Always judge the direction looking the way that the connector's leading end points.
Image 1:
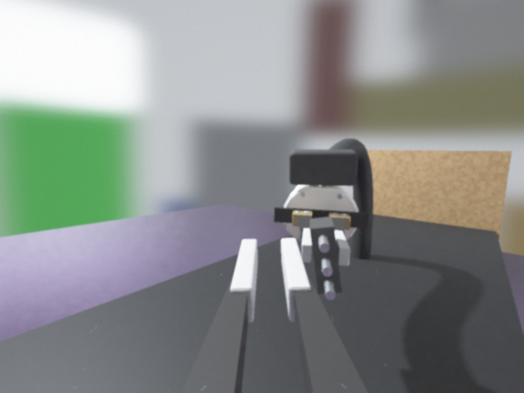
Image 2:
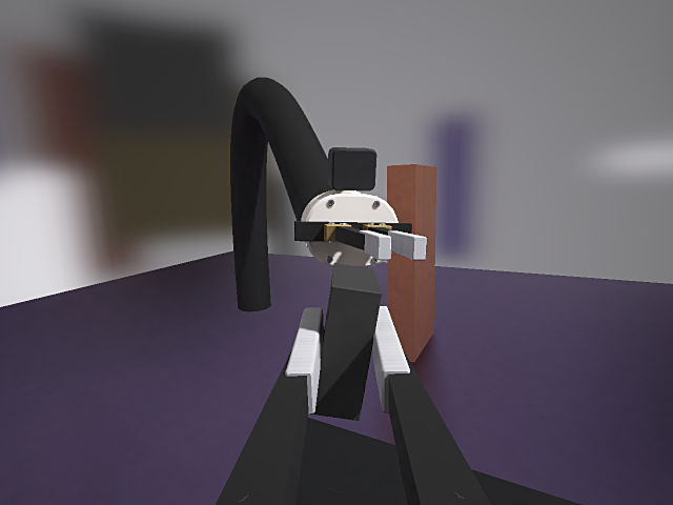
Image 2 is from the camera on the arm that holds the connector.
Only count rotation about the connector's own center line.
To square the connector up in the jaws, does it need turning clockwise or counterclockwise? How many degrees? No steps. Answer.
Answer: Counterclockwise, 10°
